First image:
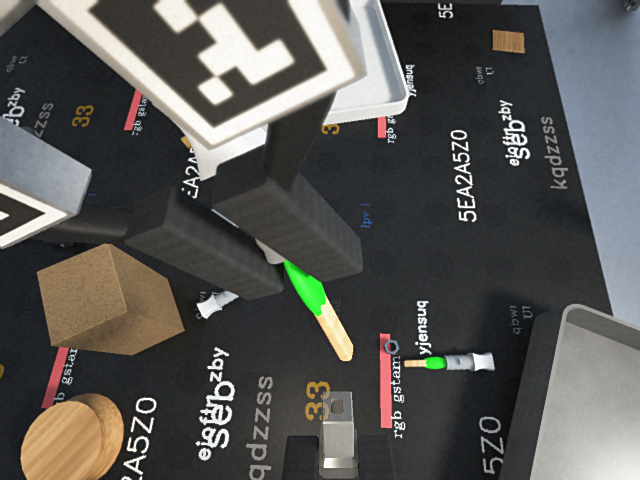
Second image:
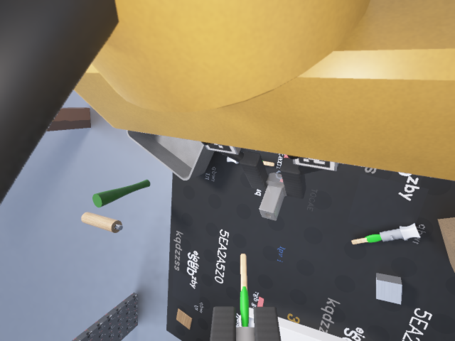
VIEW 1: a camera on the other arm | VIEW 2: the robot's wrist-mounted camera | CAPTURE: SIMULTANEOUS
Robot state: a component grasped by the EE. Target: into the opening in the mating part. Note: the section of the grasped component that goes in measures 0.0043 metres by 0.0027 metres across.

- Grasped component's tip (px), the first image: (348, 354)
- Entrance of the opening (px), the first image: (337, 405)
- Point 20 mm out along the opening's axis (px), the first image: (335, 350)
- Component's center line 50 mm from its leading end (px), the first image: (230, 145)
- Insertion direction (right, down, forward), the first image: [0.04, 0.88, 0.47]
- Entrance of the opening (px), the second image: (267, 215)
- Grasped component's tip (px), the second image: (243, 255)
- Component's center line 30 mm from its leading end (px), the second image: (245, 330)
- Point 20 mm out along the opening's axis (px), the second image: (254, 251)
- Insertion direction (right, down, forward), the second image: [0.38, -0.80, 0.46]
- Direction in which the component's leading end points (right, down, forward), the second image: [0.01, -0.82, 0.57]
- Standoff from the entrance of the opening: 2.50 cm
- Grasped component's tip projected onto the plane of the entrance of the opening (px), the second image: (260, 208)
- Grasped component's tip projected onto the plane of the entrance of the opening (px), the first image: (348, 427)
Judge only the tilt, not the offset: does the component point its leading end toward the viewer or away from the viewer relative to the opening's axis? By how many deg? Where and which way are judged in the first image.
Toward, 1°
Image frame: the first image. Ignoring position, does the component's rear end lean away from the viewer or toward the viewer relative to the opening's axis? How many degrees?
Away, 1°
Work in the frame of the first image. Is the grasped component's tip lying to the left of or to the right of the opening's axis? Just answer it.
Right
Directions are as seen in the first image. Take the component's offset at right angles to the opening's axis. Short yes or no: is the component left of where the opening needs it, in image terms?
No
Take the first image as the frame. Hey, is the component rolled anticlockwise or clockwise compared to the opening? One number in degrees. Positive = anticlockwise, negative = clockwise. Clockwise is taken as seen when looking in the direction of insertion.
-12
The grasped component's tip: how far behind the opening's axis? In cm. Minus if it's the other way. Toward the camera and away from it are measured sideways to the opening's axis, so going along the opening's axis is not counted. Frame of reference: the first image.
-0.63
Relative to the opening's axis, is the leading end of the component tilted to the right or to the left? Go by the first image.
Right
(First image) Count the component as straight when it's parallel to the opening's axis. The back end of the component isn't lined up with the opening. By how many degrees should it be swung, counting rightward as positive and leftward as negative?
+23°
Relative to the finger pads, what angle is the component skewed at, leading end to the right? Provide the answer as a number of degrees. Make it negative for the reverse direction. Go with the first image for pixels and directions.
0
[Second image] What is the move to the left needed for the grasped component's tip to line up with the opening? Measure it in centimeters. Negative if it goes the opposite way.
-0.45
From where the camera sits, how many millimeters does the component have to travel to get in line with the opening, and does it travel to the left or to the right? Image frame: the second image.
4.5 mm, to the right
